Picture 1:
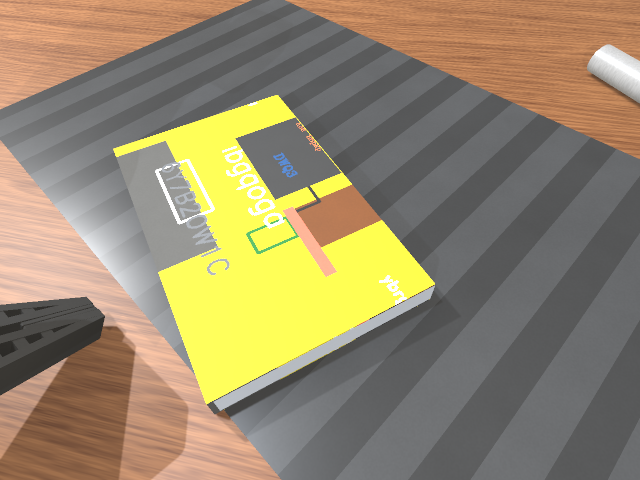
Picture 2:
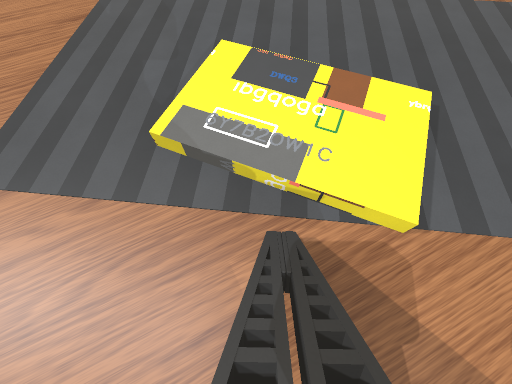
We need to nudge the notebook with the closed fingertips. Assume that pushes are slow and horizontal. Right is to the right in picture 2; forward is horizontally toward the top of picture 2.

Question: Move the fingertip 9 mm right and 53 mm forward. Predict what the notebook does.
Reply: It slides along with almost no turn.

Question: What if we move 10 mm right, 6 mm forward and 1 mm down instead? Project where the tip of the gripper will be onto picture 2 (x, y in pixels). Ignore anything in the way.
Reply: (301, 228)
